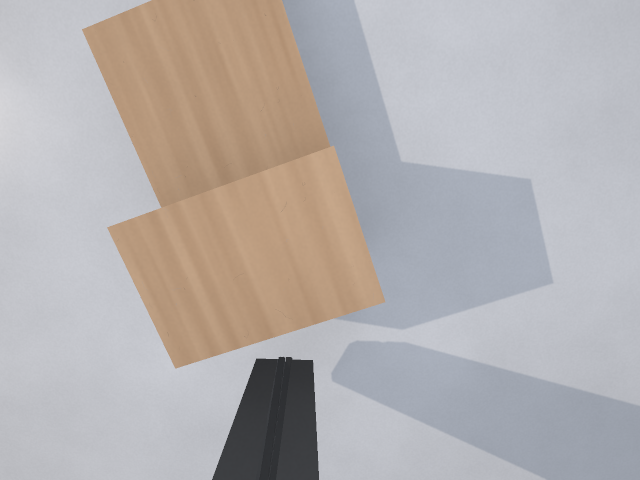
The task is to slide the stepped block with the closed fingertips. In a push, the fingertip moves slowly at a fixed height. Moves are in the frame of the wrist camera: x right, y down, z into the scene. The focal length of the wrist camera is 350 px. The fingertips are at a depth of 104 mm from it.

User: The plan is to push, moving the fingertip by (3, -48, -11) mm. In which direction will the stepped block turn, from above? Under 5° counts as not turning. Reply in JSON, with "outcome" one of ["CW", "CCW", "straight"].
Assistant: {"outcome": "CCW"}

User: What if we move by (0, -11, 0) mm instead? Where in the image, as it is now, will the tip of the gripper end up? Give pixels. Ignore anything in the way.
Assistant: (286, 338)

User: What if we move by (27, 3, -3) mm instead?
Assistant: (378, 389)
